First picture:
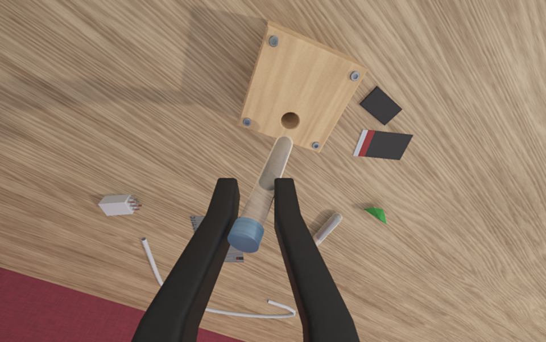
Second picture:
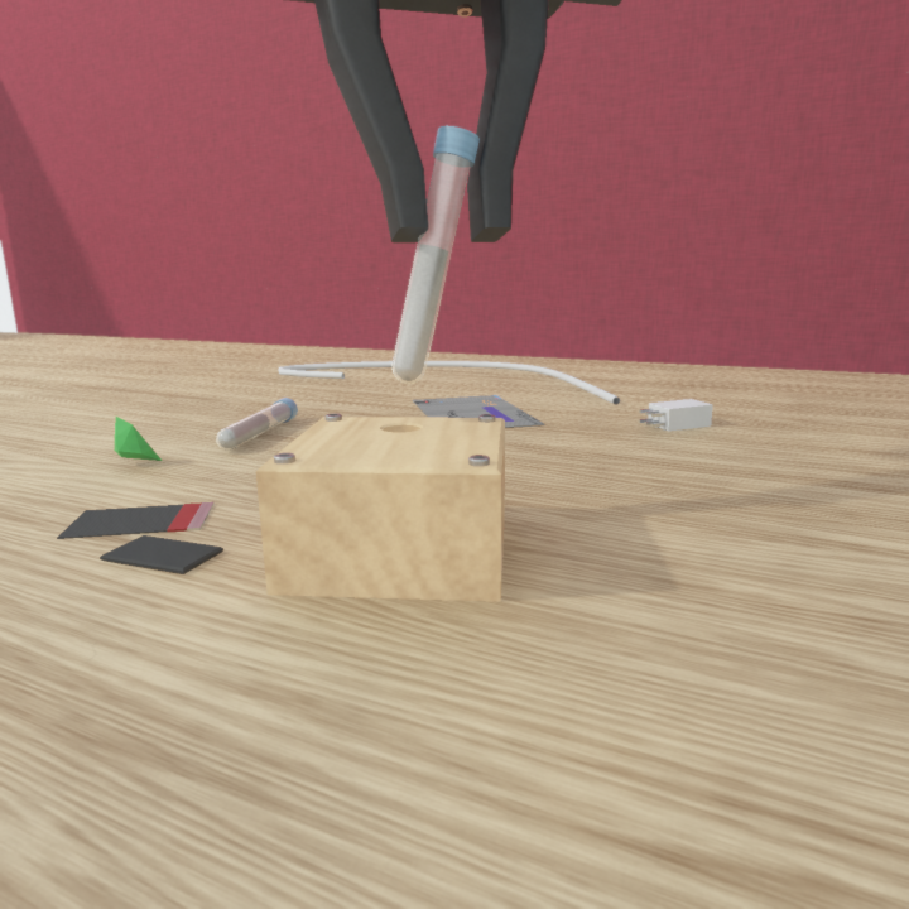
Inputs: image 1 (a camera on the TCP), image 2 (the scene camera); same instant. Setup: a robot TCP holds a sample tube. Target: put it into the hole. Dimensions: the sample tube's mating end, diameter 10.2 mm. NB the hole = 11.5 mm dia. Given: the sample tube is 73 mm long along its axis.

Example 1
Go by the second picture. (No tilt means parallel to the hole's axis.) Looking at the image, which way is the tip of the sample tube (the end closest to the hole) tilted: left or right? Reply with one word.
left

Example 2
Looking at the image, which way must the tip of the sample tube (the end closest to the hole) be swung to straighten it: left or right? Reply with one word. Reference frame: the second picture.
right

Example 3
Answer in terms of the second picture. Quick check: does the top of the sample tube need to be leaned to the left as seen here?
Yes.

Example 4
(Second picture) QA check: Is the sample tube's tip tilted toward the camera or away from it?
The tip is tilted 7° toward the camera.

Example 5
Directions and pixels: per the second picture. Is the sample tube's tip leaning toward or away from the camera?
It's leaning toward the camera.

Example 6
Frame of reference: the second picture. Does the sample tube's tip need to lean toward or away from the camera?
It needs to lean away from the camera.

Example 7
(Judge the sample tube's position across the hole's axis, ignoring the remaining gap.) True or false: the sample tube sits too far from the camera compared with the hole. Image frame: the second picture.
True

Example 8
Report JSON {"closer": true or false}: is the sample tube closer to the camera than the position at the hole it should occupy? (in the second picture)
{"closer": false}

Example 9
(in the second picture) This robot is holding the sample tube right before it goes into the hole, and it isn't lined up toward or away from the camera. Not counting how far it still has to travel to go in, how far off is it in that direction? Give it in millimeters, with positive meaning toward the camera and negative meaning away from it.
-6.4 mm

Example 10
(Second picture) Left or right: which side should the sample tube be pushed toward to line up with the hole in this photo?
left

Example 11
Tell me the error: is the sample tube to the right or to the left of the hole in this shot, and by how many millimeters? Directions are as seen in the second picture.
To the right, 1.6 millimeters
